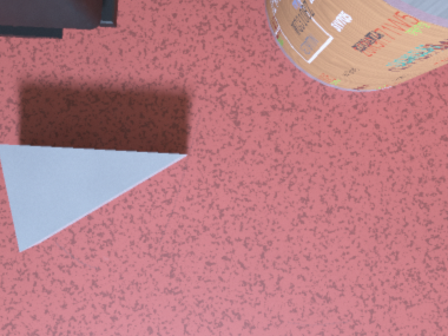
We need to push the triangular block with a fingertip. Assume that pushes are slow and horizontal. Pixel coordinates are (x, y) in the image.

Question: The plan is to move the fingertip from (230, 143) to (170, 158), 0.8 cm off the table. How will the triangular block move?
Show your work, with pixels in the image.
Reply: In the image, it goes mostly left.
The center of mass is at (75, 182).
The push's line passes through the center of mass.
Pushing left, through the center of mass, slides it with almost no turn.
Answer: It slides along with almost no turn.
